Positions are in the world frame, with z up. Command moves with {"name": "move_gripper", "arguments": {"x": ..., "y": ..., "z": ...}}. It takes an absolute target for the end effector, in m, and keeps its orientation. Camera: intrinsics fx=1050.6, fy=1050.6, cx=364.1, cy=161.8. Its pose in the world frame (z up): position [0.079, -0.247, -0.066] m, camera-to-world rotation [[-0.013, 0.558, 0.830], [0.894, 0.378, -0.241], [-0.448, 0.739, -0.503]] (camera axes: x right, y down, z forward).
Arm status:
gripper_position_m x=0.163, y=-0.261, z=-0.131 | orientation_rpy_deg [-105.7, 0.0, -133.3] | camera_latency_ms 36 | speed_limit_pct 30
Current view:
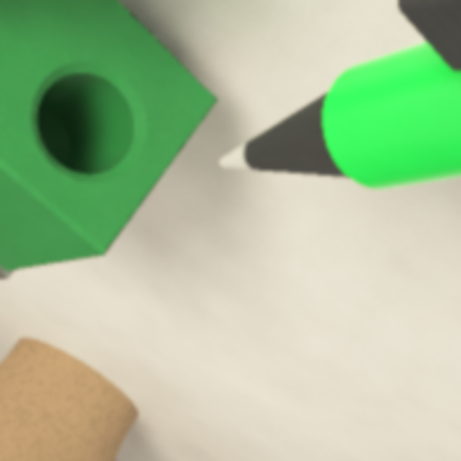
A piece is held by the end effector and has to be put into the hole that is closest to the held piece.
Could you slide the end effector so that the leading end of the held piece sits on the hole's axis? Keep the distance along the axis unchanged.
{"name": "move_gripper", "arguments": {"x": 0.153, "y": -0.272, "z": -0.130}}
